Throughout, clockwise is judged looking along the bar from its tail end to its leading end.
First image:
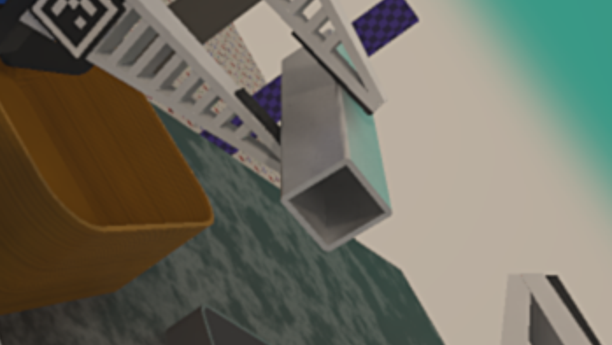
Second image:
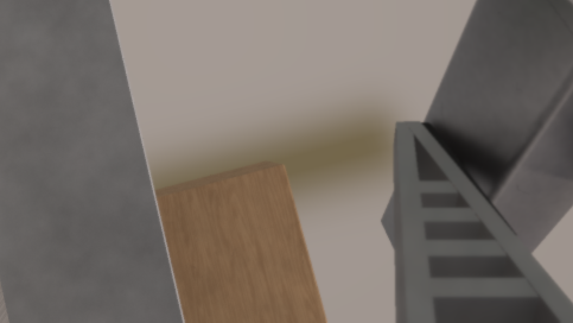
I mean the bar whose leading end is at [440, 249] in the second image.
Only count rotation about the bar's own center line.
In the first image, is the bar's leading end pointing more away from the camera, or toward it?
toward

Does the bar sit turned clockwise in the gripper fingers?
no

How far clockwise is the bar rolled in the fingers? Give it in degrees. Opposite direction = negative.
-12
